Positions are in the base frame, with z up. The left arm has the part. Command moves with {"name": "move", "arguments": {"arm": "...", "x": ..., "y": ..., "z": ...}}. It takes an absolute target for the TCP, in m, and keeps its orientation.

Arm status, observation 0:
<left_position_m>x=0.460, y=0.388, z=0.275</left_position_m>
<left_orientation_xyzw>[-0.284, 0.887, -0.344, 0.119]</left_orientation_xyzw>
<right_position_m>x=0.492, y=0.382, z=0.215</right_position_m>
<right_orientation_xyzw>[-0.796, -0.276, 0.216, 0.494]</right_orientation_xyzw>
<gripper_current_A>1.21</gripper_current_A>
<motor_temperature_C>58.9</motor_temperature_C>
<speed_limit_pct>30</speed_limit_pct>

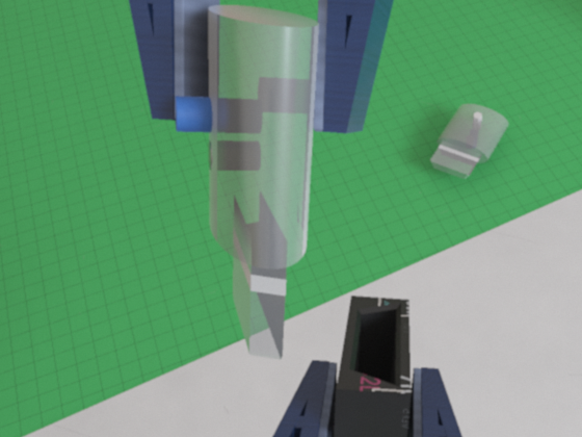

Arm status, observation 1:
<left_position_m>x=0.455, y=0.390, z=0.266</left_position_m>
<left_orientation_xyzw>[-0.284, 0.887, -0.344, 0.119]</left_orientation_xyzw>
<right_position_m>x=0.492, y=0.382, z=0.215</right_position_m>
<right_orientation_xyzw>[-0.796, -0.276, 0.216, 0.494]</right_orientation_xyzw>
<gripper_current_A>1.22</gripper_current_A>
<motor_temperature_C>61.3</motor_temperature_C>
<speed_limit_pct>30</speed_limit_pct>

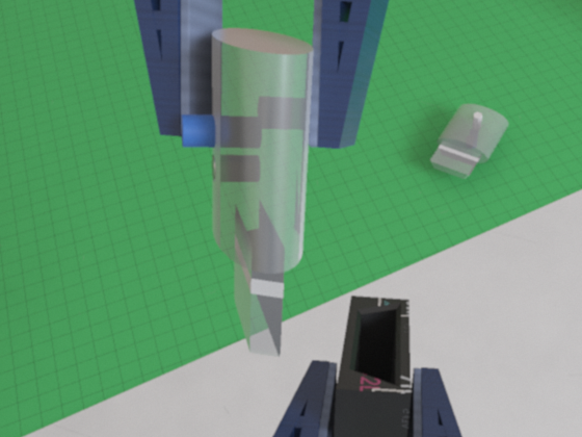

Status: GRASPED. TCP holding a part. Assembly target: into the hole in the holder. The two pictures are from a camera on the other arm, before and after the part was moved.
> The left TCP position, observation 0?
x=0.460, y=0.388, z=0.275
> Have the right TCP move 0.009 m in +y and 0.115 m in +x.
{"name": "move", "arguments": {"arm": "right", "x": 0.607, "y": 0.391, "z": 0.215}}
